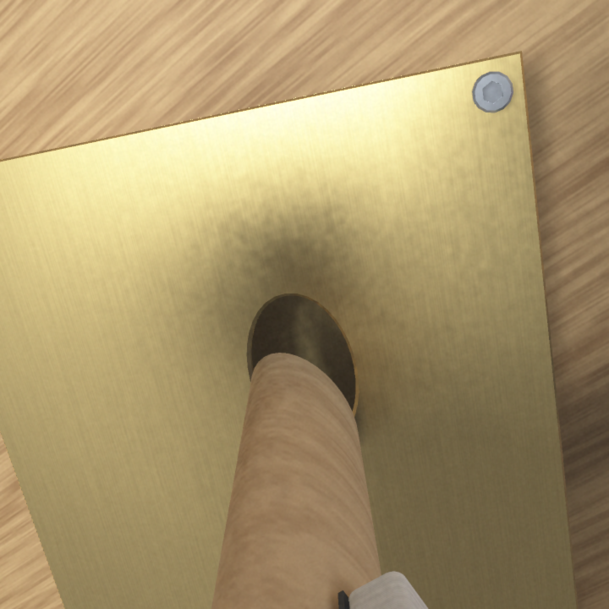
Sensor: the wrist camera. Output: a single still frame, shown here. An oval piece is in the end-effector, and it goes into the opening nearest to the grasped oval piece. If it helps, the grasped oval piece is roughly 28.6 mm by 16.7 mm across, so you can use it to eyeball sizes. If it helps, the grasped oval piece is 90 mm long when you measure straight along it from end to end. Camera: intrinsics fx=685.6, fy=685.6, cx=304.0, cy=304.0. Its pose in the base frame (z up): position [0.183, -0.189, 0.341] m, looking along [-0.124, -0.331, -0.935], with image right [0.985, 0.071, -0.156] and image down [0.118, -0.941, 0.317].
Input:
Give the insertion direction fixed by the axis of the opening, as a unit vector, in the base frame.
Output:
[0.00, 0.00, -1.00]
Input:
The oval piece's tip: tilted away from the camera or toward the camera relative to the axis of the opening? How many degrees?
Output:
Away, 4 degrees
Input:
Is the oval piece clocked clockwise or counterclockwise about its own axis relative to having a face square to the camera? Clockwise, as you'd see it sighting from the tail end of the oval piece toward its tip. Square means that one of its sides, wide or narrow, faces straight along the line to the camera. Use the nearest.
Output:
Counterclockwise
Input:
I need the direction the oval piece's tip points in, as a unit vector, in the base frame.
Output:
[-0.16, -0.03, -0.99]
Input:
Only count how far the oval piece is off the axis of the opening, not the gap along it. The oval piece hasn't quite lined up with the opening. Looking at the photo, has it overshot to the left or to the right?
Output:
It has overshot to the right.
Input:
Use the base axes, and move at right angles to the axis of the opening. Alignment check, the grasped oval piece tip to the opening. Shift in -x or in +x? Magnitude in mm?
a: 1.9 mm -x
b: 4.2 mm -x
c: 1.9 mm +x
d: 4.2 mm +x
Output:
a
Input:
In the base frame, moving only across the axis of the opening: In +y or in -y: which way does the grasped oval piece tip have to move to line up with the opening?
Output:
+y
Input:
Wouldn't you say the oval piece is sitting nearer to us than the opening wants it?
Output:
No
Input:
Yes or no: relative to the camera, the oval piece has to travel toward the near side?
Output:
Yes
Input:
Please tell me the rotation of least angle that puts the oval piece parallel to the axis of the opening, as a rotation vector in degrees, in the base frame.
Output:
[2, -9, 0]
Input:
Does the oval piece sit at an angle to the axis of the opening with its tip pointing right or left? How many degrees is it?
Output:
Left, 8 degrees
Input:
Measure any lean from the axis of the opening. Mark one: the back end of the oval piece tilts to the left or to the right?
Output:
right
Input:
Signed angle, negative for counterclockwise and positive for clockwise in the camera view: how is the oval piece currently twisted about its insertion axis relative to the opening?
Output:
-22°
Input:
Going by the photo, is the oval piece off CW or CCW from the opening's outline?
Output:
It's off 22° CCW.
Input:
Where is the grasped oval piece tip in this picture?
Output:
(305, 414)
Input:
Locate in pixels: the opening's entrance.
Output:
(302, 373)
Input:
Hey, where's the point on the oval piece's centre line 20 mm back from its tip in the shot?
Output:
(306, 468)
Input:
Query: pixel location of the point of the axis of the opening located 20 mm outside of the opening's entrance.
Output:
(284, 421)
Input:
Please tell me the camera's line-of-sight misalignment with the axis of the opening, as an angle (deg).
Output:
26 degrees
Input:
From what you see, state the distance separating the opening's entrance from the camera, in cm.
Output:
13.7 cm
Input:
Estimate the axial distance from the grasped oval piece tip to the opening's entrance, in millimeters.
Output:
5.2 mm
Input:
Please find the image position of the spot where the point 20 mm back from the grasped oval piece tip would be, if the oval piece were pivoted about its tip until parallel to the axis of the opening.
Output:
(287, 469)
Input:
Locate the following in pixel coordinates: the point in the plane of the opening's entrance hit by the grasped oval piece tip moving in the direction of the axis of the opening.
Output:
(309, 402)
